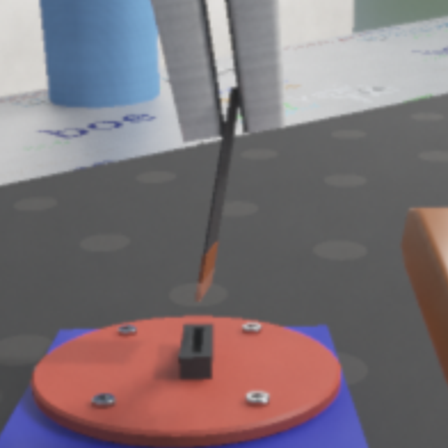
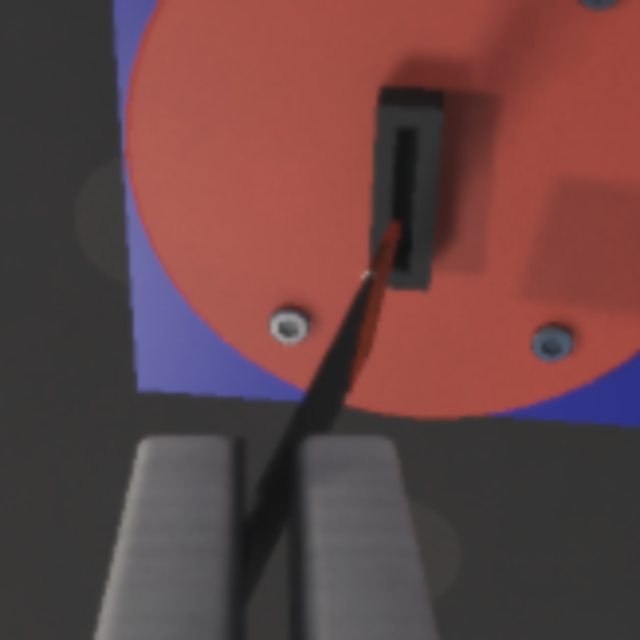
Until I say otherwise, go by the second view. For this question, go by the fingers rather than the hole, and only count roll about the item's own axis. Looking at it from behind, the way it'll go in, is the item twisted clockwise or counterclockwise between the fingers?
clockwise
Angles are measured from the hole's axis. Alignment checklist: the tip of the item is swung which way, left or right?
right
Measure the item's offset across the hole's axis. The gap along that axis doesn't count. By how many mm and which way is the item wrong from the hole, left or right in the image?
1.2 mm left
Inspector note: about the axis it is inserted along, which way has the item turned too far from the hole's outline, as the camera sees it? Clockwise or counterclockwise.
clockwise
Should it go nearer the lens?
Yes
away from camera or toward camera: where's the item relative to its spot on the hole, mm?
away from camera, 4.8 mm
